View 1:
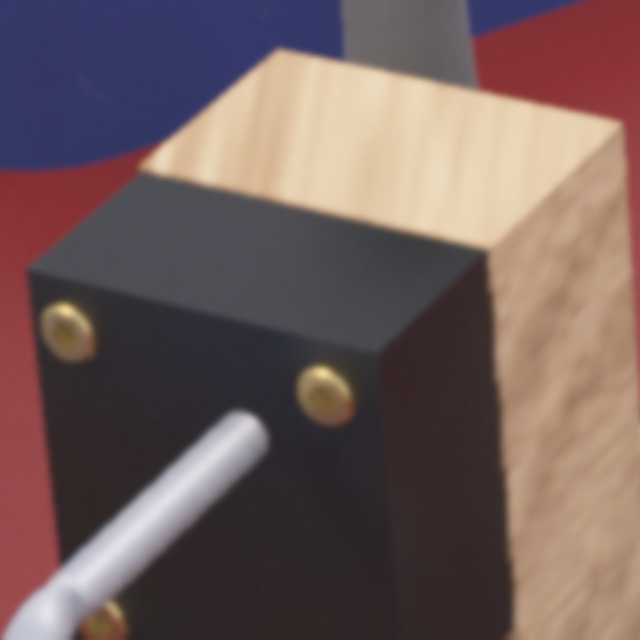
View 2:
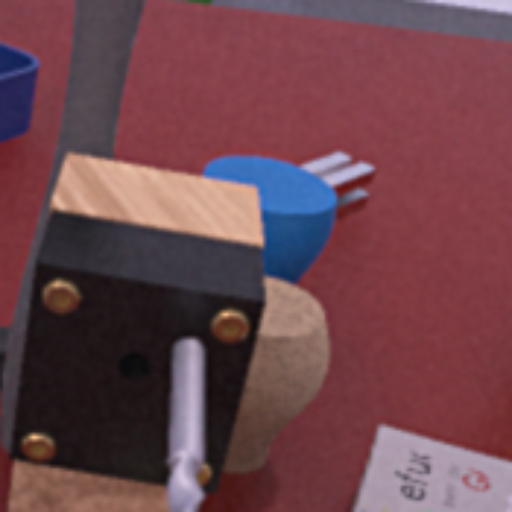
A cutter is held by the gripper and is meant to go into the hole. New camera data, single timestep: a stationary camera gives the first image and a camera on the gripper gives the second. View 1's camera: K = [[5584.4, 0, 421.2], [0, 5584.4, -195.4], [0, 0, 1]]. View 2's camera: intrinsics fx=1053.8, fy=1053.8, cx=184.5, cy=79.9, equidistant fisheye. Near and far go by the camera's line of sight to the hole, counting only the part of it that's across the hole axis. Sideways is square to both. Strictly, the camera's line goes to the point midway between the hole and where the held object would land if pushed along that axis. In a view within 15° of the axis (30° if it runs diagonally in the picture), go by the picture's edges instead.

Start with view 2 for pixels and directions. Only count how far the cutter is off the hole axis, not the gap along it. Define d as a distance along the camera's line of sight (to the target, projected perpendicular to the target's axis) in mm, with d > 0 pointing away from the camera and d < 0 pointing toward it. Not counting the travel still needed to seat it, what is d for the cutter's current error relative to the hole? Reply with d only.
-7.9

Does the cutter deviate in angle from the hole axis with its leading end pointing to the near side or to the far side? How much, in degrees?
0°

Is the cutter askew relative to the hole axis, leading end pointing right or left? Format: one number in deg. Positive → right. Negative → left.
0

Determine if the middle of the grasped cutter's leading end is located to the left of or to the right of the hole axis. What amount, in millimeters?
Right, 9.4 mm
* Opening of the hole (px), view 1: [212, 464]
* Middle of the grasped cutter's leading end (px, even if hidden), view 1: [247, 433]
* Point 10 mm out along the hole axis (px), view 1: [159, 514]
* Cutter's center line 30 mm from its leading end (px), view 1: [81, 588]
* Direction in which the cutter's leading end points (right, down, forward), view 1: [0.50, -0.40, 0.77]
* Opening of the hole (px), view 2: [134, 366]
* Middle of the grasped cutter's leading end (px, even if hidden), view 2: [188, 349]
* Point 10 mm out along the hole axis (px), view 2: [131, 397]
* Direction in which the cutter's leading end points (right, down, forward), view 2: [0.01, -0.31, 0.95]
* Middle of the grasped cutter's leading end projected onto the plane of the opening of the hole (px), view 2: [188, 333]
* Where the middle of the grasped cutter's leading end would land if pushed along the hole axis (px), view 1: [277, 406]
